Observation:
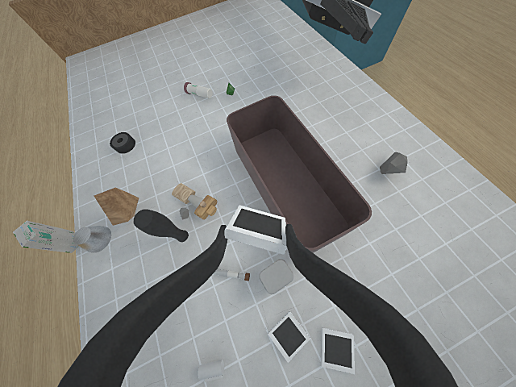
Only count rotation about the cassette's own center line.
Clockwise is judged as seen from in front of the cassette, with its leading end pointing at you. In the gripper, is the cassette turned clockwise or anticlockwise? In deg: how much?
Anticlockwise, 14.5°

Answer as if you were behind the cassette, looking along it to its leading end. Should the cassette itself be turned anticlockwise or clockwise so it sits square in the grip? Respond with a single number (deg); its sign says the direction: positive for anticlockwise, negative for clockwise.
14.5
